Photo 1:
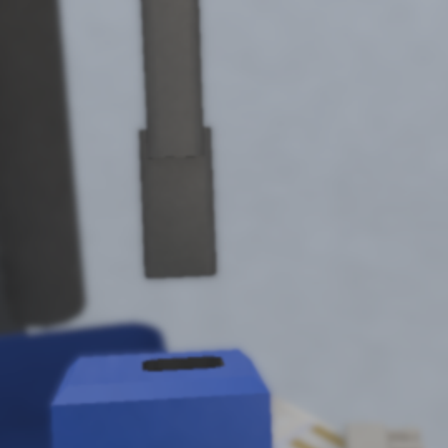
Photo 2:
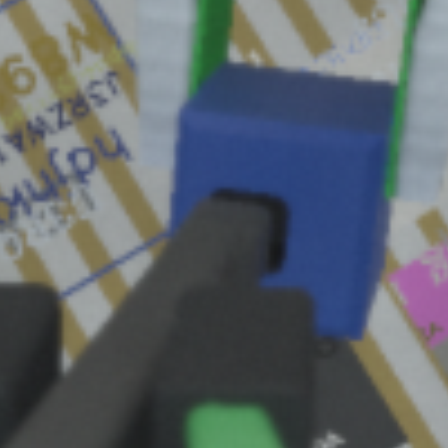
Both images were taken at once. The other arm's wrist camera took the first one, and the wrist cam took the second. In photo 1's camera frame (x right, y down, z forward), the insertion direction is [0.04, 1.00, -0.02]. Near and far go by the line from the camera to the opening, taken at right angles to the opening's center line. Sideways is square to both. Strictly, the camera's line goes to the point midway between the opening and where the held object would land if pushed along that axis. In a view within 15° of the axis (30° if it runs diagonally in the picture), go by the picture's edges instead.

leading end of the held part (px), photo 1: x=180, y=275
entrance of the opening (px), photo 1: x=182, y=363
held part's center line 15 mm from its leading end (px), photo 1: x=174, y=130
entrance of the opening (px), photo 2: x=245, y=232
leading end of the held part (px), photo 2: x=230, y=238
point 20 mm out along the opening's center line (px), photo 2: x=209, y=291
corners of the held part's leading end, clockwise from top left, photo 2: x=195, y=195, x=274, y=206, x=265, y=282, x=188, y=270
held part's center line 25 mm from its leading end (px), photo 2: x=179, y=320
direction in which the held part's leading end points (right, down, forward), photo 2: [0.10, -0.26, 0.96]
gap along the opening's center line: 9 mm
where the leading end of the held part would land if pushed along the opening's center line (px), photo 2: x=246, y=213
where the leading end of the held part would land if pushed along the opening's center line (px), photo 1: x=184, y=366

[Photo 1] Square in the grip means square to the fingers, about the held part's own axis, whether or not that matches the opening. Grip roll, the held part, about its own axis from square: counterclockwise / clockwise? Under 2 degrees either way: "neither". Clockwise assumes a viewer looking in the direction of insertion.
clockwise

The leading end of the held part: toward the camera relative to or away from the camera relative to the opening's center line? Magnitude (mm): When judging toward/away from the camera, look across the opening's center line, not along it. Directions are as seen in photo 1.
toward, 2 mm

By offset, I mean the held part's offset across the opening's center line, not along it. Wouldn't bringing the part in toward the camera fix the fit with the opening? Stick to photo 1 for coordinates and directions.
No

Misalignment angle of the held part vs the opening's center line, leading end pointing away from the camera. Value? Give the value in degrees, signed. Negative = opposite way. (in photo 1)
0

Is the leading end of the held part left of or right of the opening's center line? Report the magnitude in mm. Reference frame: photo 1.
0 mm

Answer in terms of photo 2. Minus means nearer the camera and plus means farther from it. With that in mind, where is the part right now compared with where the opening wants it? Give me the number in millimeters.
-2 mm
